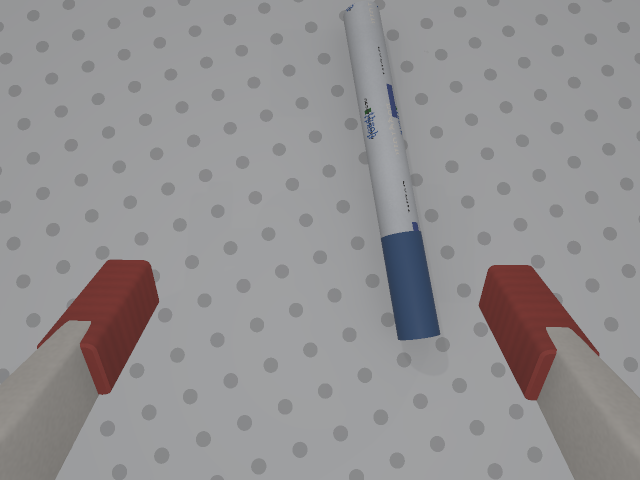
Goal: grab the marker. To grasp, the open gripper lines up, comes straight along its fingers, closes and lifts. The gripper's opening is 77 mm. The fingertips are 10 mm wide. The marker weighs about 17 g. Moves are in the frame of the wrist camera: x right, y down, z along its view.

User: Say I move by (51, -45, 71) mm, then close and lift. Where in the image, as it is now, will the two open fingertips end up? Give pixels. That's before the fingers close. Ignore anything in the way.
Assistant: (350, 155) and (538, 157)

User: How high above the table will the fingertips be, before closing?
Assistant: 10 mm

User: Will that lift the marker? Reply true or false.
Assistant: true

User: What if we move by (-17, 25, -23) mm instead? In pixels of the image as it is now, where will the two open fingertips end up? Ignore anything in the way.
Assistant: (9, 437) and (439, 442)

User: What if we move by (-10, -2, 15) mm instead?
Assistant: (140, 267) and (423, 271)

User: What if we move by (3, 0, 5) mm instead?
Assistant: (175, 280) and (484, 284)
